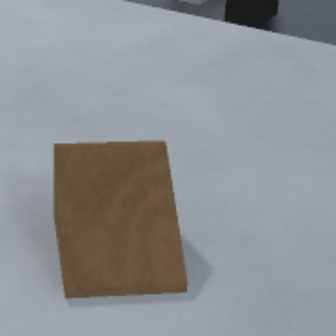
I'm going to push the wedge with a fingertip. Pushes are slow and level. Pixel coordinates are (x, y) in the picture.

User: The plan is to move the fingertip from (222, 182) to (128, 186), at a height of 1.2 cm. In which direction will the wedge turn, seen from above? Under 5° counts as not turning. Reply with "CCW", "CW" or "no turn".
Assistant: CCW
